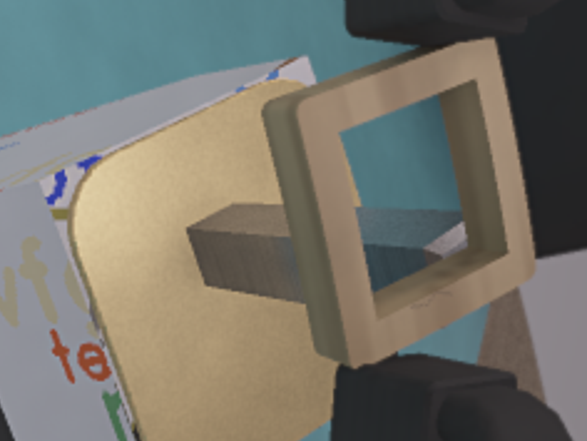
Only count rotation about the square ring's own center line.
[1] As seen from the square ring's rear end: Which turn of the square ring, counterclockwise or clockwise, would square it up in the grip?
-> Clockwise

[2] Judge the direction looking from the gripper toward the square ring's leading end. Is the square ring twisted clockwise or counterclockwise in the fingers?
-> Counterclockwise

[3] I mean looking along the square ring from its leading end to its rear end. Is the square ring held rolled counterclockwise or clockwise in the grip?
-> Clockwise

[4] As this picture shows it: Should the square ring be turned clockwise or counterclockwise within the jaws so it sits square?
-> Clockwise
